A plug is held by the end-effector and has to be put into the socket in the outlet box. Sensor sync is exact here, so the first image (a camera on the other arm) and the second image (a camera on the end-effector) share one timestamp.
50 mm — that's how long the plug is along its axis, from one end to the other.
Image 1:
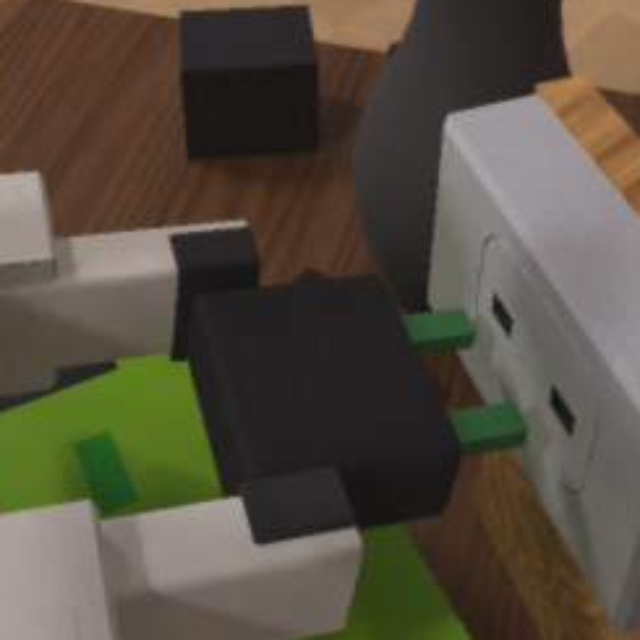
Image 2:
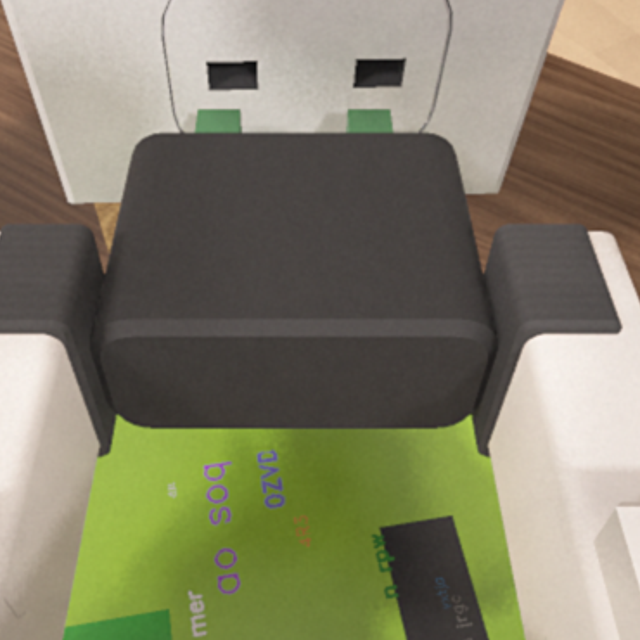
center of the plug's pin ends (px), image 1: (493, 373)
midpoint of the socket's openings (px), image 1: (530, 361)
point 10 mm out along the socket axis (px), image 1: (478, 376)
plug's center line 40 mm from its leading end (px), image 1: (274, 407)
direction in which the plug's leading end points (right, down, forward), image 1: [0.94, -0.06, 0.32]
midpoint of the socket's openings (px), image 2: (306, 74)
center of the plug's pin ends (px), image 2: (294, 118)
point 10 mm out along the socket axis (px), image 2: (310, 120)
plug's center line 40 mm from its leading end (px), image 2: (294, 317)
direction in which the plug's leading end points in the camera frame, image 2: [0.00, -0.77, 0.64]
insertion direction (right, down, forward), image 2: [-0.05, -0.85, 0.53]
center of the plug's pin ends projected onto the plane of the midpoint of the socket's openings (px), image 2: (292, 92)
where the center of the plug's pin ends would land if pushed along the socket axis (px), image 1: (523, 364)

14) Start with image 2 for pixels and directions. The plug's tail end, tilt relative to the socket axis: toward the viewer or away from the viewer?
toward

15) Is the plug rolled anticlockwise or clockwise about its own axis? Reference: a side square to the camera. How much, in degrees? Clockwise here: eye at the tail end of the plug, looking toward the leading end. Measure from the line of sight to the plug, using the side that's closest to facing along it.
0°

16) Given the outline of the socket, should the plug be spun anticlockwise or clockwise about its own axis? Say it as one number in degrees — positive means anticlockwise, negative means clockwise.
-1

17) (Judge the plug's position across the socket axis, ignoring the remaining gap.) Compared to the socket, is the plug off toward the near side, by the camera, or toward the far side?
Toward the far side, 3 mm.

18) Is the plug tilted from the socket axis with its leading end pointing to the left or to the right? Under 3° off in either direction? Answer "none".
none

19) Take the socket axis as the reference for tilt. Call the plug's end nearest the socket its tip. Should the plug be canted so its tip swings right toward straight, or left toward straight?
Left

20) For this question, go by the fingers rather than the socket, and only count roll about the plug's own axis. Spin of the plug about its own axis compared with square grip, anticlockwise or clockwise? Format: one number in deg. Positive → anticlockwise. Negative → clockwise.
0

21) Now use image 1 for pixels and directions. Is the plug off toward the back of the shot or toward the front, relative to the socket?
Toward the back

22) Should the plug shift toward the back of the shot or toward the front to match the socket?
Toward the front
